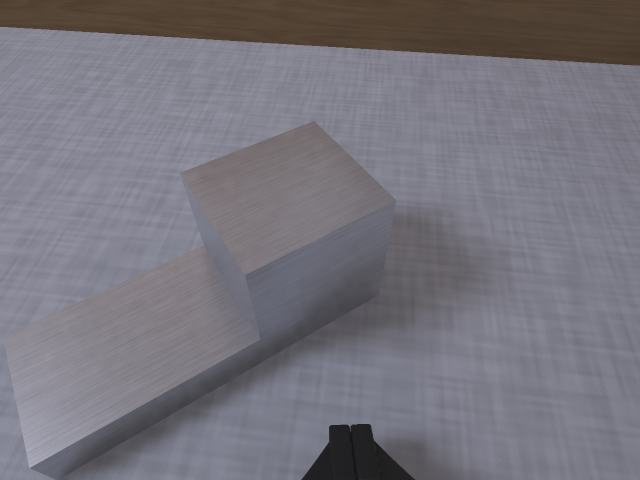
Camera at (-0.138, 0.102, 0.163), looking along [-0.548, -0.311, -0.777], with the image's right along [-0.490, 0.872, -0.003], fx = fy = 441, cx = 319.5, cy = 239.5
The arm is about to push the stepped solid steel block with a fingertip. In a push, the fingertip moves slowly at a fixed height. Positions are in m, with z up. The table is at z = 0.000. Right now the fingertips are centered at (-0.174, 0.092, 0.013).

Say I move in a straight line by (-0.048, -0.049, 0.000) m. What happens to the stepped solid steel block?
It slides, and turns counterclockwise by about 20° (seen from above).

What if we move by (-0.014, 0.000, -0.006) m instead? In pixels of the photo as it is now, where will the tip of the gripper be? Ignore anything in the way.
(367, 416)
